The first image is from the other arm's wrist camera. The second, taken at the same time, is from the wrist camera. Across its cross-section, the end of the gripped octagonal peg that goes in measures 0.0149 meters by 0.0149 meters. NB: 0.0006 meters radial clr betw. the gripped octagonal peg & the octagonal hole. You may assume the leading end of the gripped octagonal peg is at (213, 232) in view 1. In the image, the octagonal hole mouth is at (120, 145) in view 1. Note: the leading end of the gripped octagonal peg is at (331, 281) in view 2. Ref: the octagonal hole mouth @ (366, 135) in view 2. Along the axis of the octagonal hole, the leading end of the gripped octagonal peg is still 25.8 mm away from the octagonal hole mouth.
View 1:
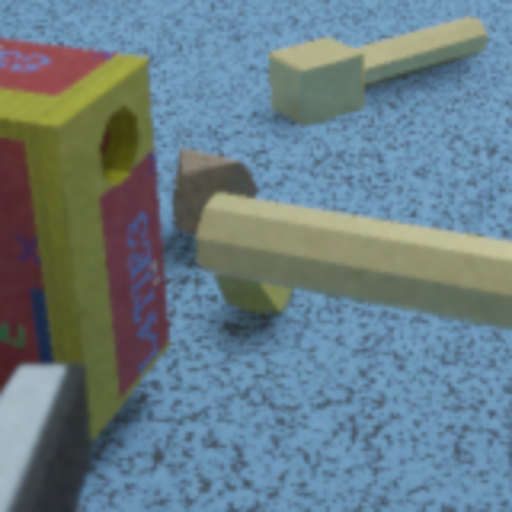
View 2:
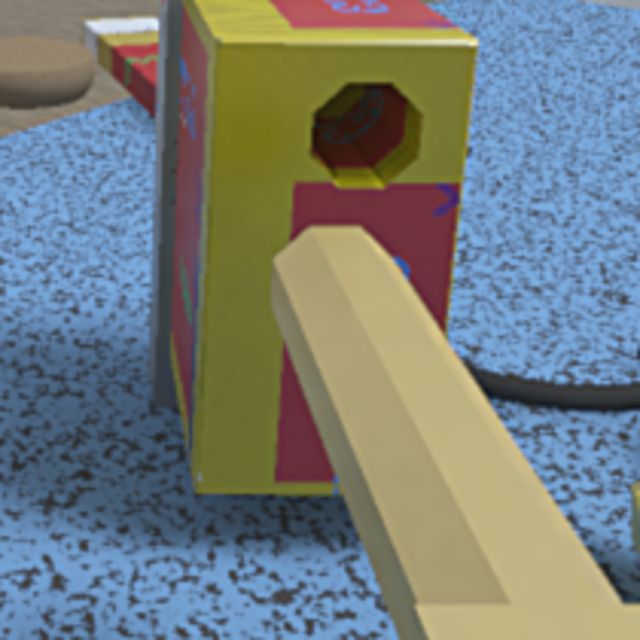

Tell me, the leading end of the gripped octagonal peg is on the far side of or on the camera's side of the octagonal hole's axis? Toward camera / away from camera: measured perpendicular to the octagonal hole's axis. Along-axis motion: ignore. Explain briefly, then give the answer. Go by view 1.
View 1: leading end at (213, 232), octagonal hole at (120, 145)
View 2: leading end at (331, 281), octagonal hole at (366, 135)
Let g be the gap along the axis, d the offset away from view 1's camera, and s the offset downward in view 1
s ≈ 14.4 mm
In view 1 it looks 20.9 mm out along the axis: 0.88 g + 0.47 d - 0.02 s = 20.9
In view 2 it looks 11.7 mm out along the axis: 0.41 g + 0.86 d + 0.29 s = 11.7
Solving: g = 26.0 mm, d = -3.7 mm
So: camera's side
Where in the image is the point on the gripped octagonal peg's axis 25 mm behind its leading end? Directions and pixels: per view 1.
(331, 254)
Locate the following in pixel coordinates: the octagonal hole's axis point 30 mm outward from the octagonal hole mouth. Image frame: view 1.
(251, 166)
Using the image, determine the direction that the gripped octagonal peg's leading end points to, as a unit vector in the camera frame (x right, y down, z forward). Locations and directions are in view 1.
[-0.93, -0.13, 0.33]
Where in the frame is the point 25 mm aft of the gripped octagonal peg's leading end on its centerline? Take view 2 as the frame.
(388, 392)
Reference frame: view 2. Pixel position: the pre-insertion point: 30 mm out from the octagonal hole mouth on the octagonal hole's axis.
(433, 217)
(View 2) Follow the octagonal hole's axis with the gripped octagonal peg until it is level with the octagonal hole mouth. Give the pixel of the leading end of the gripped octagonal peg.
(290, 202)
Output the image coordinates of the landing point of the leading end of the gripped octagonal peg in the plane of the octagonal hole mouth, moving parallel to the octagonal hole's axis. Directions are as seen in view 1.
(99, 212)
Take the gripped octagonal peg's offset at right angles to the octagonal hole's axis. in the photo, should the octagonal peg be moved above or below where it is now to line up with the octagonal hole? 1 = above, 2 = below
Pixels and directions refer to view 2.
1
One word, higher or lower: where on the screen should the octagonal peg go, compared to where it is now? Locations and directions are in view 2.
higher
